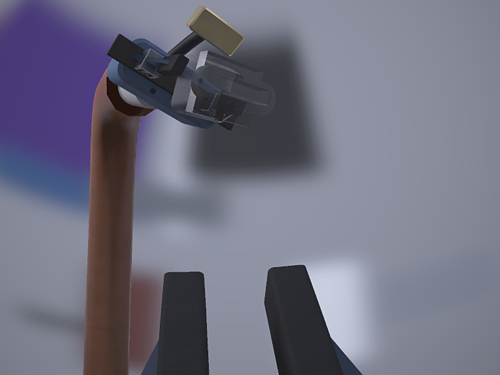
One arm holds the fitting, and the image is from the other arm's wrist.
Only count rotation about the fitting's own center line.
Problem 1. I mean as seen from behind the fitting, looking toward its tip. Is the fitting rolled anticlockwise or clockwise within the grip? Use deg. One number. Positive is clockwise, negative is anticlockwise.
15
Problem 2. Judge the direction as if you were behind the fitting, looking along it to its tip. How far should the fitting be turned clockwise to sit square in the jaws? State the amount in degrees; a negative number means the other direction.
-15
